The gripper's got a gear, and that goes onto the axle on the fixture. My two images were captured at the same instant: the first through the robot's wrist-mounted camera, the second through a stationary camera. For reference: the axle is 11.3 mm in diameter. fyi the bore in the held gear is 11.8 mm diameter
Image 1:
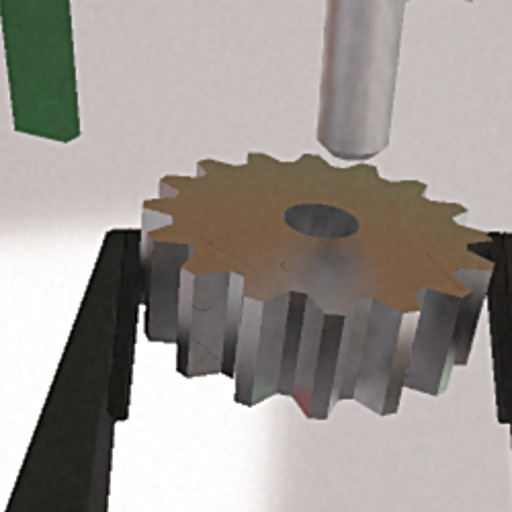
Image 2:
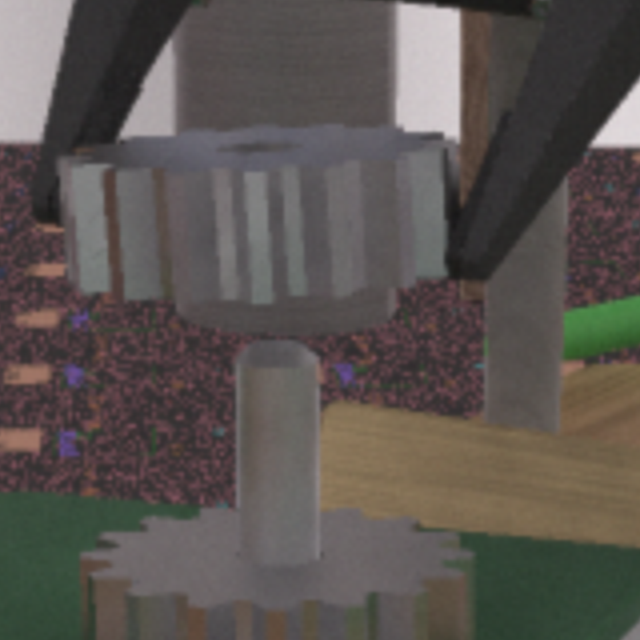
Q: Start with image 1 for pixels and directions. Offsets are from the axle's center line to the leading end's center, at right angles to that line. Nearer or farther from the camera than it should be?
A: nearer

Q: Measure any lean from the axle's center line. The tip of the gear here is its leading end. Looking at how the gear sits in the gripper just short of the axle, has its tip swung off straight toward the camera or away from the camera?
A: Its tip has swung 2° away from the camera.

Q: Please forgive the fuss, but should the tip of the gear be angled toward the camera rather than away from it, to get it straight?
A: Yes

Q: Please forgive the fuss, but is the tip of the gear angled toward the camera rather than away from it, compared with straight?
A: No

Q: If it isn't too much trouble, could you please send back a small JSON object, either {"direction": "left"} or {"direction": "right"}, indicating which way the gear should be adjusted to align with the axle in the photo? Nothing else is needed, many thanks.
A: {"direction": "right"}

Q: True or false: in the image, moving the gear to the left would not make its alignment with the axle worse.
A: False

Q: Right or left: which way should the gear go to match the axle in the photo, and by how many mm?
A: Right, 4 mm

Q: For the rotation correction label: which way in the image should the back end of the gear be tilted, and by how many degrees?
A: Right, 4°
